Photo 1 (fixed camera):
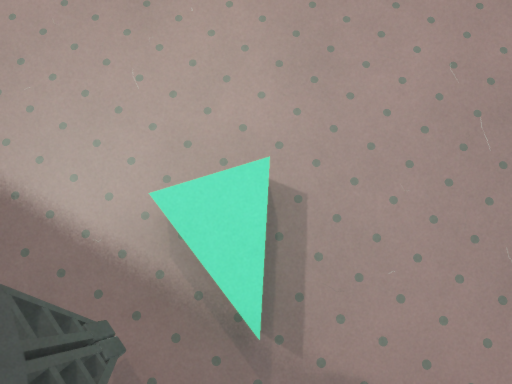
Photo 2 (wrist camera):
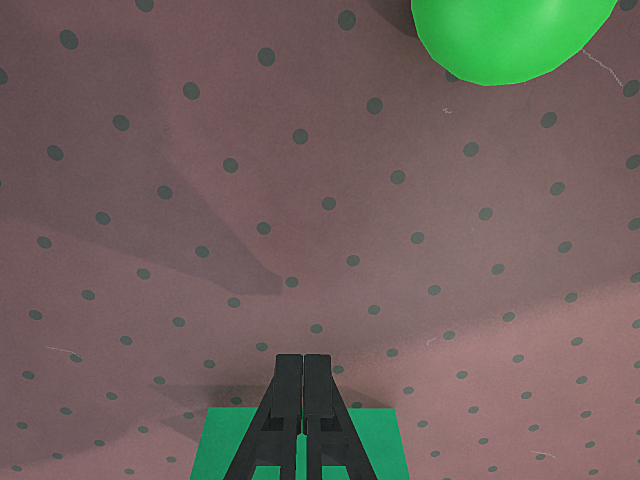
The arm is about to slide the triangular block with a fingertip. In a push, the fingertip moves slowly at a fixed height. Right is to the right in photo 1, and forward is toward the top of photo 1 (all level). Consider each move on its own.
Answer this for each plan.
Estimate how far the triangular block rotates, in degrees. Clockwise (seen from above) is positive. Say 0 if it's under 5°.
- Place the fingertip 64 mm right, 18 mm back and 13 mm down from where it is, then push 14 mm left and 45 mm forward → 0
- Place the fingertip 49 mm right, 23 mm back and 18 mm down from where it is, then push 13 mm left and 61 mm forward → 0
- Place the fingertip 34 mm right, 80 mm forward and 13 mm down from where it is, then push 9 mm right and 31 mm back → 0
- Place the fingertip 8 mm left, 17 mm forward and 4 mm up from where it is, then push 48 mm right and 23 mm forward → 0
